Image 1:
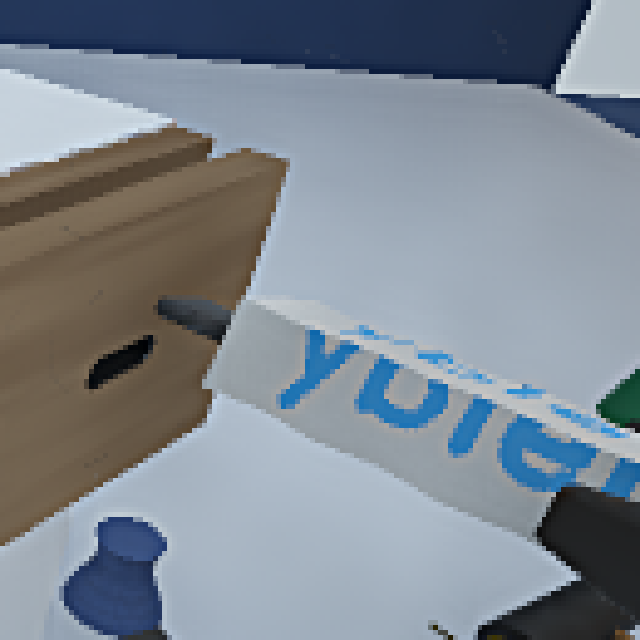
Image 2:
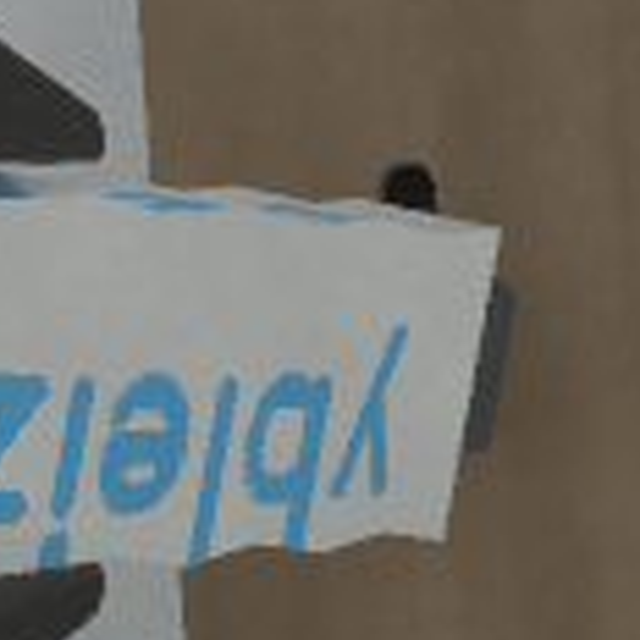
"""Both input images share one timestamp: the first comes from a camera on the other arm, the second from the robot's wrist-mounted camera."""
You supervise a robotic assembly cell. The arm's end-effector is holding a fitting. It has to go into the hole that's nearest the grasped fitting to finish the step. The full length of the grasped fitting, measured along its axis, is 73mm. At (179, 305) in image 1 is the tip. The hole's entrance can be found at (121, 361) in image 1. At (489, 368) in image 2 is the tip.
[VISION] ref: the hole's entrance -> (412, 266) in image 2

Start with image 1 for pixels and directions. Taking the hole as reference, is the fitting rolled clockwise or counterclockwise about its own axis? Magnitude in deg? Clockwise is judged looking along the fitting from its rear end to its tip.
clockwise, 16.0°

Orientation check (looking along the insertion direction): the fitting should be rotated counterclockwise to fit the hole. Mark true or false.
True

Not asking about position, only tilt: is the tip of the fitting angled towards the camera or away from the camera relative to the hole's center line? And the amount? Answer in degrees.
away, 1.8°

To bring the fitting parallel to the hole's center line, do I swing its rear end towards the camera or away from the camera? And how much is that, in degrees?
away, 1.8°

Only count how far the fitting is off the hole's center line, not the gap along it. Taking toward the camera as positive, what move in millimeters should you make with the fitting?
4 mm

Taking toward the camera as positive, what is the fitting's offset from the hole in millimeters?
-4 mm

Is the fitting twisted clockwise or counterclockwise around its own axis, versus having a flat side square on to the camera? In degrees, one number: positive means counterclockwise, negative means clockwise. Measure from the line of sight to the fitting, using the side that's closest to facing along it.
10.2
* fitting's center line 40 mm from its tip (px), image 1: (509, 451)
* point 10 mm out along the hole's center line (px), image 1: (189, 394)
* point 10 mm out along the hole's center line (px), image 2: (332, 266)
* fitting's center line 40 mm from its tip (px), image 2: (124, 366)
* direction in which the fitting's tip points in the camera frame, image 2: [0.35, 0.04, 0.94]
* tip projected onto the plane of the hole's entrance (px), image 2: (502, 367)
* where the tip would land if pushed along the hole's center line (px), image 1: (167, 300)
